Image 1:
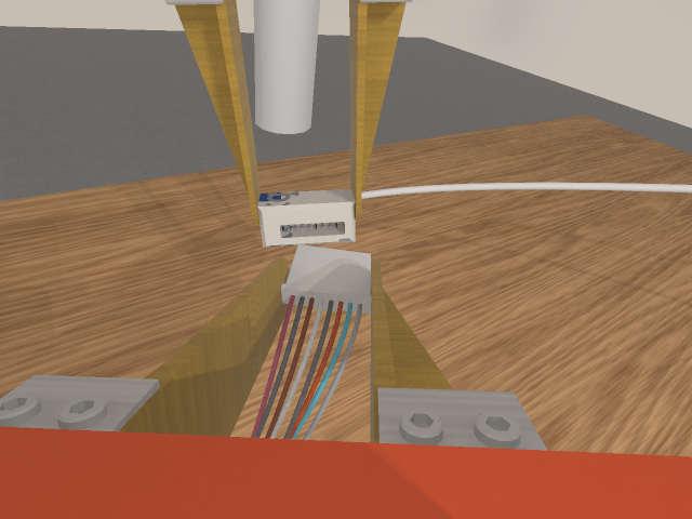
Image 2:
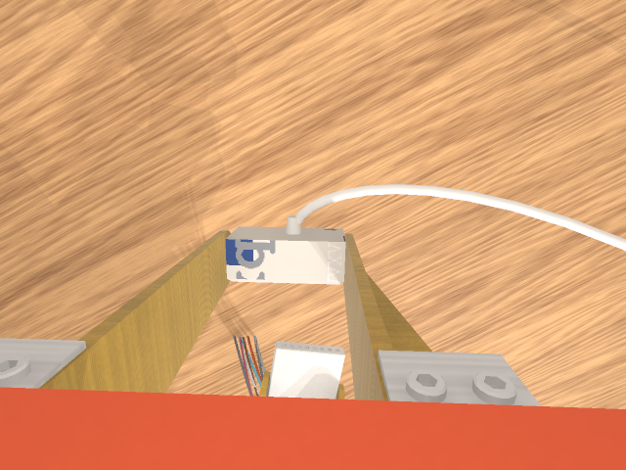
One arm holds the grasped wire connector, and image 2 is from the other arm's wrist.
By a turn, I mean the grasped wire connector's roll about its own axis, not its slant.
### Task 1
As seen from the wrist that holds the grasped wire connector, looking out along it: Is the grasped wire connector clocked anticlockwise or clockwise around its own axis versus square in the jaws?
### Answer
Clockwise
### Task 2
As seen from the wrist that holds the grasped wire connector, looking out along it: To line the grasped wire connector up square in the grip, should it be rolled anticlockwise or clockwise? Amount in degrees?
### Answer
7° anticlockwise
